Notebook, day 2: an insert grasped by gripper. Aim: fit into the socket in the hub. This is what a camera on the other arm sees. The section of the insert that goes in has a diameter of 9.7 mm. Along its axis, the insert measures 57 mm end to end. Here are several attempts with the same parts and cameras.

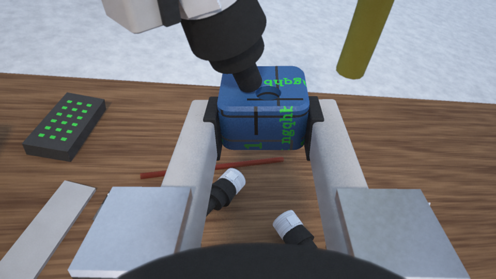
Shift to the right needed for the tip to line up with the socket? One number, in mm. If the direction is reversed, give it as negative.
6.8
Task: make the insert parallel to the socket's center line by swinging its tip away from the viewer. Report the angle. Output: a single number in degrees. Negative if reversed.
-13
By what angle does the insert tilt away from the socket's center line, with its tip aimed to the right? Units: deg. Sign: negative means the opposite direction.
16
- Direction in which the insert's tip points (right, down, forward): [0.31, 0.53, 0.79]

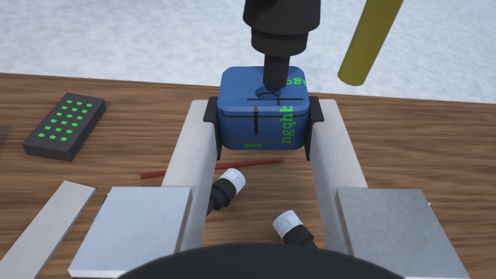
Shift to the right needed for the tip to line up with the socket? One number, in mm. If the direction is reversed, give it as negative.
-2.5
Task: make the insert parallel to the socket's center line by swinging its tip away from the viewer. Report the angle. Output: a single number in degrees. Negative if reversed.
1
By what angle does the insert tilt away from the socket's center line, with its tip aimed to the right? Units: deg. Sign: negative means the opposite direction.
-4
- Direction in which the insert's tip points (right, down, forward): [-0.03, 0.75, 0.67]

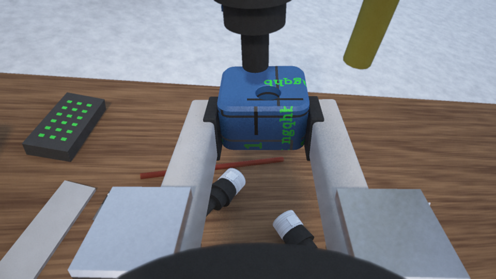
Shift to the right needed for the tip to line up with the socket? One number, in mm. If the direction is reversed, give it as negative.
4.8
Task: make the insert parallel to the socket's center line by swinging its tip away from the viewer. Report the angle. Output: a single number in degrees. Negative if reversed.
0
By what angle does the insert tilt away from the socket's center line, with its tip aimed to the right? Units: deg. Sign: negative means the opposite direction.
0
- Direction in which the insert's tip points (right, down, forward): [0.03, 0.73, 0.68]

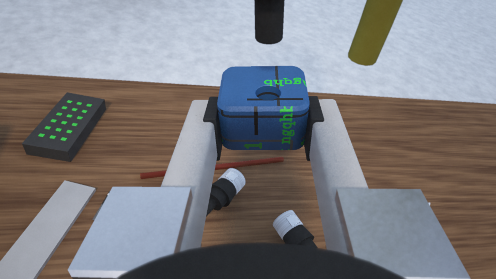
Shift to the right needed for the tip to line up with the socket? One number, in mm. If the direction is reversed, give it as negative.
0.0
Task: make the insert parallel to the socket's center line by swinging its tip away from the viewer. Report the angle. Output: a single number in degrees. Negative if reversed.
0
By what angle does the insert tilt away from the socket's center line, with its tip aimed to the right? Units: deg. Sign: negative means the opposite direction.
0
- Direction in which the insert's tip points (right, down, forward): [0.03, 0.73, 0.68]
